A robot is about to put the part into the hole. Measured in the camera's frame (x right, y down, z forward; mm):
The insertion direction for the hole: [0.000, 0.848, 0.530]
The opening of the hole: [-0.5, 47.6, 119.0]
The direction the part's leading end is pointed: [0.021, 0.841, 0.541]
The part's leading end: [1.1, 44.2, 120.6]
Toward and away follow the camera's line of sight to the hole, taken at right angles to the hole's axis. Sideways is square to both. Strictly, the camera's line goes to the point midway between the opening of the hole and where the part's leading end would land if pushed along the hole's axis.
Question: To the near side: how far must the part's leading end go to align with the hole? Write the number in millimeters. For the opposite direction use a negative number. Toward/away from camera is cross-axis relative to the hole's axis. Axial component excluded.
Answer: 3.2

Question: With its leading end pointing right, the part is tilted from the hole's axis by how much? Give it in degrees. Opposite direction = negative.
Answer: 1.2

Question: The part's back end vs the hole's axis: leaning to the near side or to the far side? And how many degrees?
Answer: near side, 0.7°

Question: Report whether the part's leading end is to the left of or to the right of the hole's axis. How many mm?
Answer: right, 1.6 mm
